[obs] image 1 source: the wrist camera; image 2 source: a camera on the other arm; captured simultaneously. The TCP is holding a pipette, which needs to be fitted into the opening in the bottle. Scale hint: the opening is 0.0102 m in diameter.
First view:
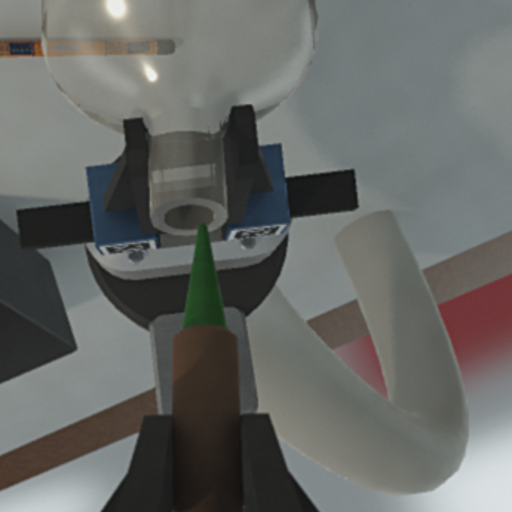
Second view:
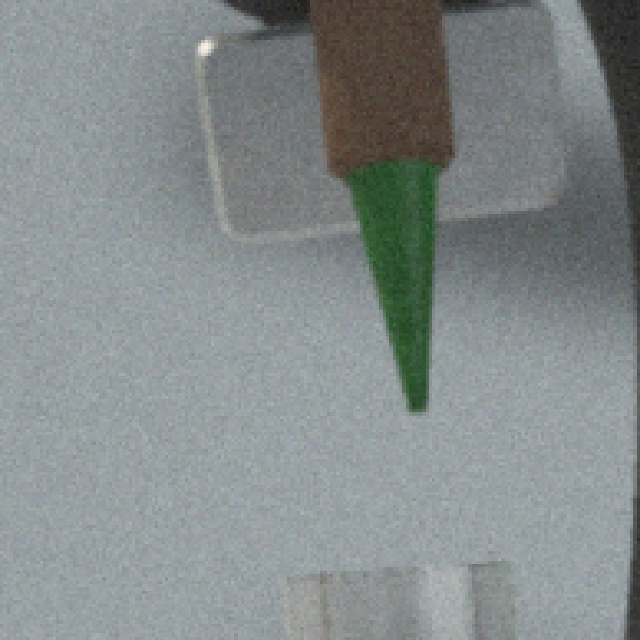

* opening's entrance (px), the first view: (189, 217)
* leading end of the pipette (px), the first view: (202, 225)
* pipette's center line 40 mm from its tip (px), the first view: (207, 473)
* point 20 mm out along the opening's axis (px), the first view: (194, 314)
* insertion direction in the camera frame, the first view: [-0.04, -0.96, 0.27]
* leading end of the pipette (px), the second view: (418, 412)
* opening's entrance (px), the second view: (397, 571)
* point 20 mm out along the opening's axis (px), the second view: (375, 262)
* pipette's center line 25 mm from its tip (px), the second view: (384, 90)
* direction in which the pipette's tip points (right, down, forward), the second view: [0.11, 0.99, 0.05]
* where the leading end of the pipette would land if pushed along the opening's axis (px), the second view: (429, 573)
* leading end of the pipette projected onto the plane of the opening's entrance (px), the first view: (198, 157)
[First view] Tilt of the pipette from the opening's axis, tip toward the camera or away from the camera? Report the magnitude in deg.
away, 1 degree
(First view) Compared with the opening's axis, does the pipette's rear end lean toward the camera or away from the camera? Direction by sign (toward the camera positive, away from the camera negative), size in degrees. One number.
1
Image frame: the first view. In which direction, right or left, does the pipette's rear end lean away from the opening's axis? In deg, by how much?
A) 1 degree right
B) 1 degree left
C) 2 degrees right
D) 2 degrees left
D
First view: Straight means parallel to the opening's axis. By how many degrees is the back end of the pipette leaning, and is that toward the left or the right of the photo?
2°, toward the left.
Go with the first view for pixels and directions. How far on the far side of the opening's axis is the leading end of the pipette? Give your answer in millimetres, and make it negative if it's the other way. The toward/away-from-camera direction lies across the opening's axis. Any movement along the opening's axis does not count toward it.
-21
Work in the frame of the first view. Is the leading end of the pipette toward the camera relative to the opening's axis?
yes
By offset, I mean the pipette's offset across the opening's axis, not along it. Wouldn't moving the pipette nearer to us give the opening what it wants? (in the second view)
Yes
